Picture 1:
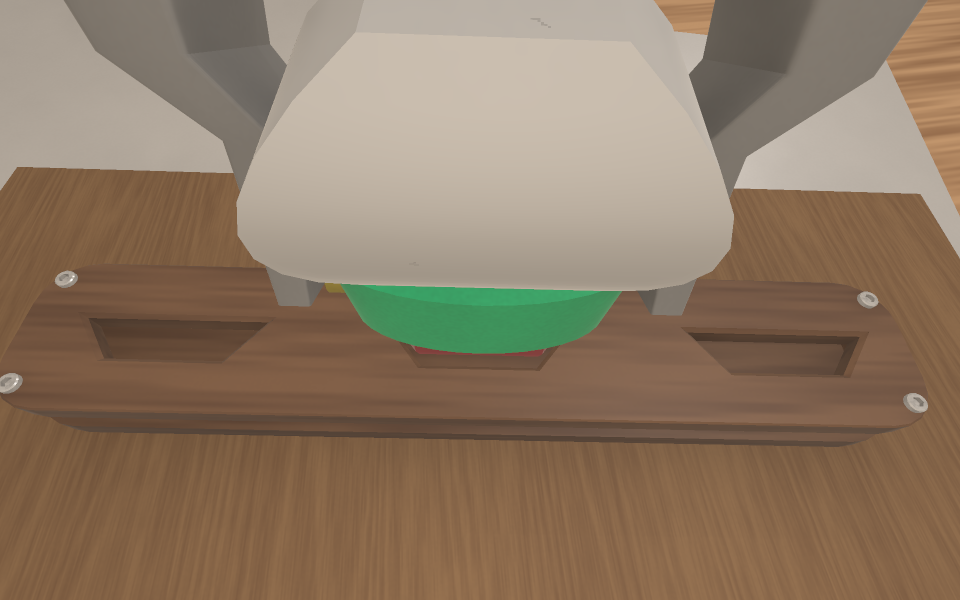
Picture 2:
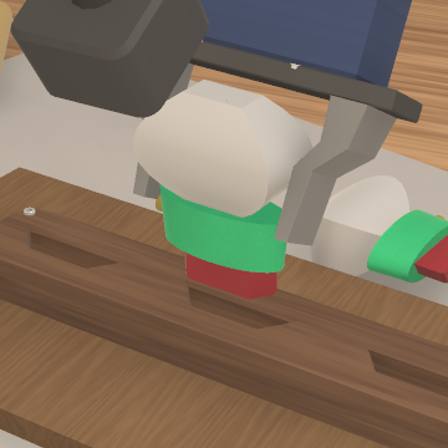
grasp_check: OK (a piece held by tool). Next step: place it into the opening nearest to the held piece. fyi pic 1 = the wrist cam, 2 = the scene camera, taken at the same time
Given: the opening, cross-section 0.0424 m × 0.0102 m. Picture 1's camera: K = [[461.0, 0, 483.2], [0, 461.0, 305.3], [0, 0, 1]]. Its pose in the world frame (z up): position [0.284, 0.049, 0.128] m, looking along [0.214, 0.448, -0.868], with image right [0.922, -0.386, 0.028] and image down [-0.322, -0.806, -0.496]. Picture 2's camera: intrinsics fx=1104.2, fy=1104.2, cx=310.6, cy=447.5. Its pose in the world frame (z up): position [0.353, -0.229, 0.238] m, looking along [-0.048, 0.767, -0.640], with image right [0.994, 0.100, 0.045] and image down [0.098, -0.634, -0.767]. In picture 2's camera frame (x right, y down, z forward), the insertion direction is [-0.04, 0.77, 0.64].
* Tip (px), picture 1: (479, 339)
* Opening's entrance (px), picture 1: (479, 345)
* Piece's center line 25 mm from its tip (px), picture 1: (482, 271)
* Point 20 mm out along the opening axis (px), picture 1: (481, 301)
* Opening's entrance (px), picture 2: (231, 308)
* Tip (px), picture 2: (224, 284)
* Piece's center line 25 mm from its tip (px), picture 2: (223, 216)
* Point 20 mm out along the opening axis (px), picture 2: (231, 257)
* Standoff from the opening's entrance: 11.9 mm
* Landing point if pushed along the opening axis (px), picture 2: (224, 314)
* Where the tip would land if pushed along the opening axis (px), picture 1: (478, 362)
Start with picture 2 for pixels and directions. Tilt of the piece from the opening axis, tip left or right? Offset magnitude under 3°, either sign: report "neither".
neither
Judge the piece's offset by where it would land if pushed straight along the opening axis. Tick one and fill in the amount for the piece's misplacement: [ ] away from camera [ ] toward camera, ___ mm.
Toward camera, 3.6 mm
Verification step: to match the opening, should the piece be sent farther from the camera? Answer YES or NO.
YES
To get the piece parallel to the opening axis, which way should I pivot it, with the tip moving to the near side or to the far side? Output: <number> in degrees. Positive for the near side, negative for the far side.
0
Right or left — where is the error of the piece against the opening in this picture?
Left
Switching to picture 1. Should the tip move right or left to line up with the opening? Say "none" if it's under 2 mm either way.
none
